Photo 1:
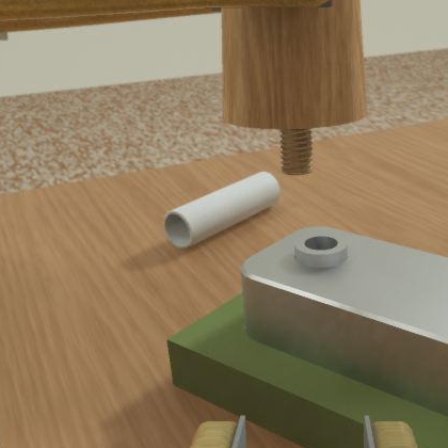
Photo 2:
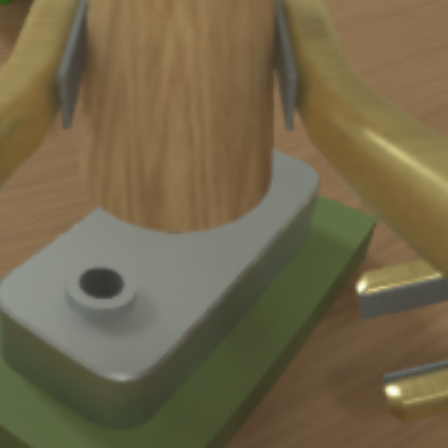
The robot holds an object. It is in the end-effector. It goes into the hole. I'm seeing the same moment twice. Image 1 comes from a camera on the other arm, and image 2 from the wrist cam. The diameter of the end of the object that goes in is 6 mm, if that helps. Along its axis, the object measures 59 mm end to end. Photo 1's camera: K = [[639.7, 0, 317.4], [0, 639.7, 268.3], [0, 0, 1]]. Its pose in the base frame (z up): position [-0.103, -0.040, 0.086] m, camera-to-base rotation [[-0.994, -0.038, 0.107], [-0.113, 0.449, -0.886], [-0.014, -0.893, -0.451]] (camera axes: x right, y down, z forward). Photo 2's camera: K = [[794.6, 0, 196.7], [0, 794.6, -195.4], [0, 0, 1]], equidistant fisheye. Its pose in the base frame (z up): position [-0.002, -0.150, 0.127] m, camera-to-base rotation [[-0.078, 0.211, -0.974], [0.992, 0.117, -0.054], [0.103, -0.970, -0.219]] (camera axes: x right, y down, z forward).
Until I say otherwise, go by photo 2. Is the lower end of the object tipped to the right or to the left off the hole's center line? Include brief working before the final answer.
Lower end at [174, 221]
30 mm back along its center line: [180, 41]
If it were straight, that would be at [196, 40]
The difference has a component of 15.6 px to the left
At about 8.32 px/mm, that's 15.6 / 8.32 = 1.9 mm
Its rear end leans asin(1.9 / 30) = 4° that way, so its lower end points to the right
=> right
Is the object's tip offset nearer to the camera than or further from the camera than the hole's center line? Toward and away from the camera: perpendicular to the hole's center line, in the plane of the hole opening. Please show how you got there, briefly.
Photo 2: lower end at [174, 221], hole at [101, 283]
Photo 1: lower end at [297, 171], hole at [321, 243]
Let g be the gap along the axis, d the offset away from photo 2's camera, and s the offset to the right in photo 2
s ≈ 9.7 mm
In photo 2 it looks 9.5 mm out along the axis: 0.67 g + 0.74 d - 0.04 s = 9.5
In photo 1 it looks 13.2 mm out along the axis: 0.91 g - 0.01 d - 0.41 s = 13.2
Solving: g = 18.8 mm, d = -3.7 mm
=> nearer
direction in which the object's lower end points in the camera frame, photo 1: [0.03, 0.92, 0.39]
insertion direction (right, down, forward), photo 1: [0.01, 0.89, 0.45]
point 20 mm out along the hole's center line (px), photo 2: [106, 191]
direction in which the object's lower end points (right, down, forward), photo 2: [-0.04, 0.97, 0.23]
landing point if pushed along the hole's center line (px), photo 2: [163, 306]
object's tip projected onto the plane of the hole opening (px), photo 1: [300, 263]
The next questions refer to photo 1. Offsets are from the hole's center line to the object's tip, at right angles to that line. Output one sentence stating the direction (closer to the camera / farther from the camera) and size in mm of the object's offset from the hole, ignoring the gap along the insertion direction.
The object is 9.5 mm closer to the camera.
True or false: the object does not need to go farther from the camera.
False
